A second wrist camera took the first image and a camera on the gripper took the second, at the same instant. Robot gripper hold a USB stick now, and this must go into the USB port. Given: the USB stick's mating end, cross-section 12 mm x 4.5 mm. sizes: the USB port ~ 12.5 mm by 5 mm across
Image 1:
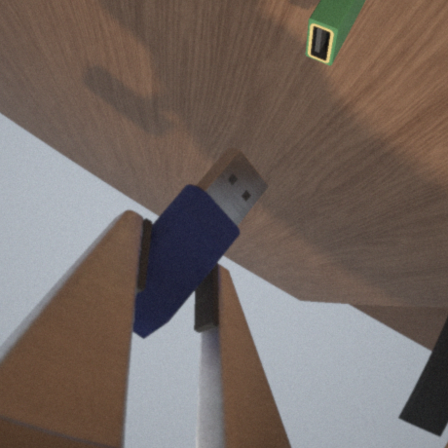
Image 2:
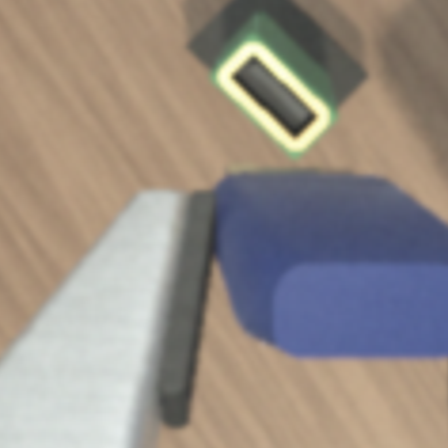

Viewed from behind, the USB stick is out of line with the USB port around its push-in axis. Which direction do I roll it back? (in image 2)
Clockwise

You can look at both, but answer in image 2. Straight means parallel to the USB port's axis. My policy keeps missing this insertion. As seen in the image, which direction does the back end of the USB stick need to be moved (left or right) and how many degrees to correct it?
Left, 7.4 degrees

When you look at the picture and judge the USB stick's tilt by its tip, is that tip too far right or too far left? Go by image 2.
The tip is too far left.

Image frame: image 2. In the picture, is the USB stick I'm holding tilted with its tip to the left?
Yes

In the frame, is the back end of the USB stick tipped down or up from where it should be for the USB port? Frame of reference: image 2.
up

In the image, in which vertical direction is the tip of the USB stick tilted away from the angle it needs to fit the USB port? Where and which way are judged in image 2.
Down

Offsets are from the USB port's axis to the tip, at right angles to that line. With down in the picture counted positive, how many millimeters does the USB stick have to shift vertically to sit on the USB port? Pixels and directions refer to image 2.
-3.1 mm

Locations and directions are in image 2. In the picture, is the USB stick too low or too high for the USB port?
It's too low in the picture.

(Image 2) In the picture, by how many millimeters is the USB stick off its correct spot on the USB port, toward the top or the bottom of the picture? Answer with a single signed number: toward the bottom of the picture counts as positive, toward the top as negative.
+3.1 mm

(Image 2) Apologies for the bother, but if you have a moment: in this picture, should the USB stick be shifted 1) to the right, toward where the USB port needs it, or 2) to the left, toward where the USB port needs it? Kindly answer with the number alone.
2

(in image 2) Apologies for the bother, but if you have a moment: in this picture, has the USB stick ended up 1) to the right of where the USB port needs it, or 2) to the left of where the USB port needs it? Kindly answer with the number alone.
1

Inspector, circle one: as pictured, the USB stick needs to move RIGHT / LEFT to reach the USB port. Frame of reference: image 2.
Left
